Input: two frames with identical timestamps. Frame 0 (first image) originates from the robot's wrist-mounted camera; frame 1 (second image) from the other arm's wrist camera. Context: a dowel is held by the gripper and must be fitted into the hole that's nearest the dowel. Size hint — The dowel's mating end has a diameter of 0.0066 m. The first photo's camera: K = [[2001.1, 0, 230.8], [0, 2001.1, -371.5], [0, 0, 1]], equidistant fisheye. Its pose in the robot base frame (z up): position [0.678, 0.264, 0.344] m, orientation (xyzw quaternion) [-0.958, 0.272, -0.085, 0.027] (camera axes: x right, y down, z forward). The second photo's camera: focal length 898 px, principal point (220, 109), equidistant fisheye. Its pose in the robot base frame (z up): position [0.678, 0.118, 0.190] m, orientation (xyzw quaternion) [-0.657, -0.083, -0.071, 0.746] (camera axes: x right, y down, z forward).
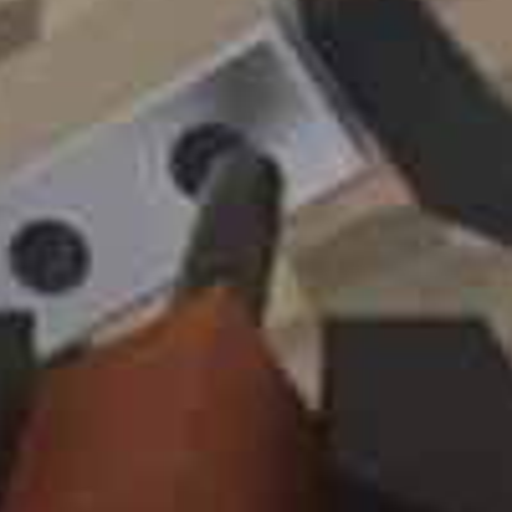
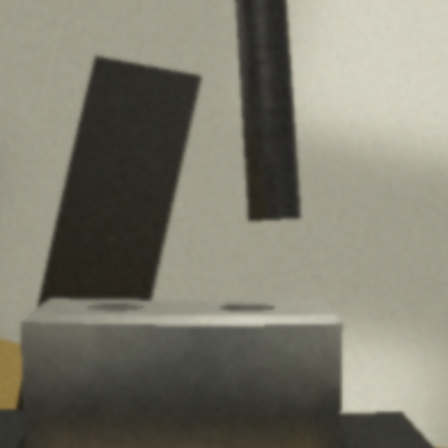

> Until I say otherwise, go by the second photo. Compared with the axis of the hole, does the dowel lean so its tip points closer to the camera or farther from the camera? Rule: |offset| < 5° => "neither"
neither
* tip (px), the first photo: (245, 188)
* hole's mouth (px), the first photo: (210, 163)
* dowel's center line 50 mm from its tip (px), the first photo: (176, 476)
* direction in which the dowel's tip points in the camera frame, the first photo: [0.08, -0.05, 1.00]
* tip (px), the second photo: (274, 220)
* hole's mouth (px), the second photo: (246, 307)
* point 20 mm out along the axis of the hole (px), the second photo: (246, 145)
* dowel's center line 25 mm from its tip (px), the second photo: (262, 20)
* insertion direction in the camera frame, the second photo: [0.00, 1.00, -0.09]
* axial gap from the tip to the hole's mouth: 11 mm
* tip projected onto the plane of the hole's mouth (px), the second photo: (274, 307)
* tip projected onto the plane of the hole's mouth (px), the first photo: (247, 146)
